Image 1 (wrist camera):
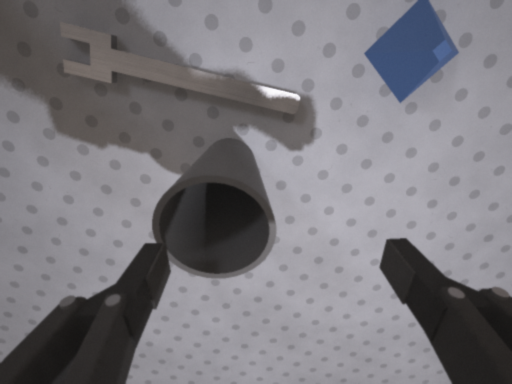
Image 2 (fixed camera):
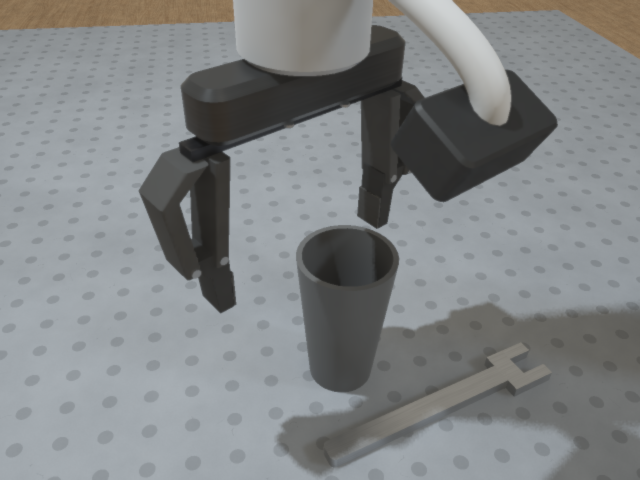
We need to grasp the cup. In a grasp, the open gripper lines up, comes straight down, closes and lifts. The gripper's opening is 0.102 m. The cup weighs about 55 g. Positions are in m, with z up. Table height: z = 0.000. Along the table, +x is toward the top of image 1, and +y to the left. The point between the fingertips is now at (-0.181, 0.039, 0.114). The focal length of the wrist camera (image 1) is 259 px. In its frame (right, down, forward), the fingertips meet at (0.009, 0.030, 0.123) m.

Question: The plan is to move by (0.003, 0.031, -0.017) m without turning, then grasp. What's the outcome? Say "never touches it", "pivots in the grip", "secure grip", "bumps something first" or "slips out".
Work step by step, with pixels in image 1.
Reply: Open fingertips: (117, 232) and (310, 229)
Their height above the table: 0.097 m
Way in: clear.
The fingers overlap it by 0.006 m from their tips.
Width at the pads: 0.061 m
Once gripped, the pads press on it head-on.
Weight: about 55 g
Center of mass: (224, 188), 0.004 m horizontally from the middle of where it's gripped
The pads can hold that.
Answer: secure grip
